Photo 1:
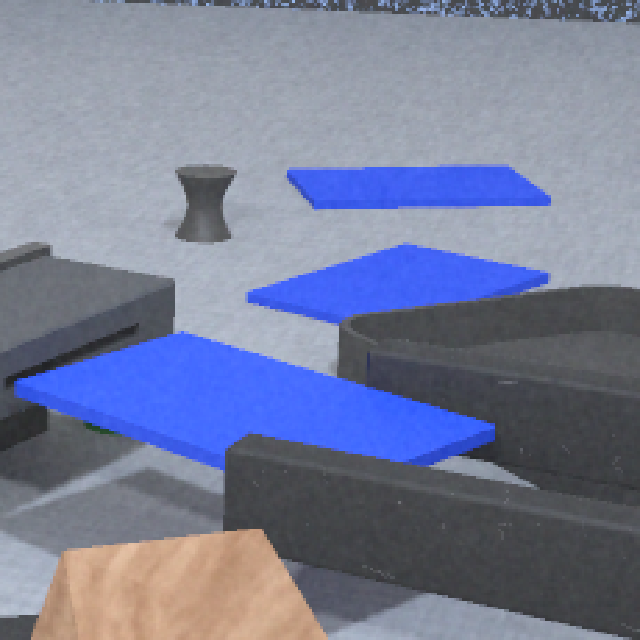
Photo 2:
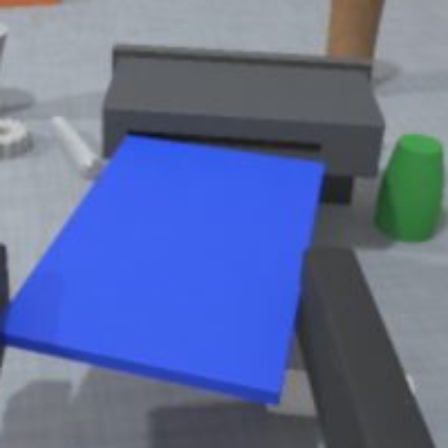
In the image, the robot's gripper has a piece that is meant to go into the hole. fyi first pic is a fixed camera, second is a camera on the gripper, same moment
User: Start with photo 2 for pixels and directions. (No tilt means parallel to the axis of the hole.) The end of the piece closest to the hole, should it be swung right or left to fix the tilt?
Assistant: It should be swung left.
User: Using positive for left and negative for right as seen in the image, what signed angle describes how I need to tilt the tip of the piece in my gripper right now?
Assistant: 11°
